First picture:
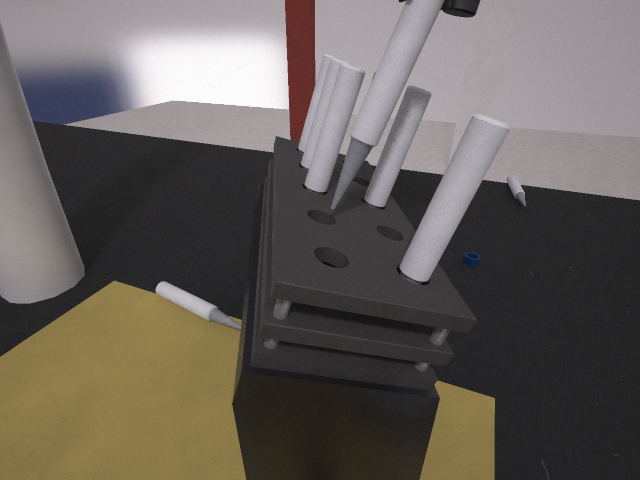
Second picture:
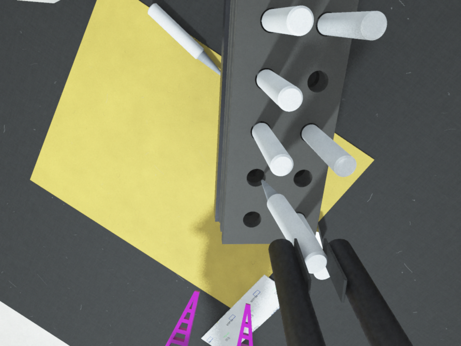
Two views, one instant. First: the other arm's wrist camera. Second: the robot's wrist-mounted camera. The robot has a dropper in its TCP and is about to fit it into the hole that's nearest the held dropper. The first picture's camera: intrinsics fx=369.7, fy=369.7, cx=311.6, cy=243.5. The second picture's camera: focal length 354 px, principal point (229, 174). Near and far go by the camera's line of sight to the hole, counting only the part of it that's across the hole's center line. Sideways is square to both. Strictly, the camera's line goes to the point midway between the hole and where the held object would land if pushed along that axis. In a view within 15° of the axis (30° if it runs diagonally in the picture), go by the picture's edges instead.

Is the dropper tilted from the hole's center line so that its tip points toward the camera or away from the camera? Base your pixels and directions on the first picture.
Toward
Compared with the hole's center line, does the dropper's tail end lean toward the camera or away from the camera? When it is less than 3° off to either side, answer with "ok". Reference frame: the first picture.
ok
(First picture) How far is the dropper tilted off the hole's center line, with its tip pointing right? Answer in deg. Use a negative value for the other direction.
-4
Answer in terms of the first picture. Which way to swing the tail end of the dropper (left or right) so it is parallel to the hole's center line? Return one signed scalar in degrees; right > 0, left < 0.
-4
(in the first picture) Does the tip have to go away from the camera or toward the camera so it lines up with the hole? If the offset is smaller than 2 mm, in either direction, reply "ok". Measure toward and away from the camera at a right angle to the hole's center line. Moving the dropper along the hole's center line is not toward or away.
ok
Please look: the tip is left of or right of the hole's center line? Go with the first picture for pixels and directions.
Right
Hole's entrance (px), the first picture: (321, 217)
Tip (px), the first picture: (332, 208)
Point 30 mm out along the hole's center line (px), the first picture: (344, 151)
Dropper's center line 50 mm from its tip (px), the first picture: (384, 92)
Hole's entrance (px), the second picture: (256, 177)
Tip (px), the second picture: (262, 180)
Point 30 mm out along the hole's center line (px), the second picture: (264, 198)
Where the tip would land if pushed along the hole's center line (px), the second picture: (261, 177)
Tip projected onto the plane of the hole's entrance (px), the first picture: (329, 218)
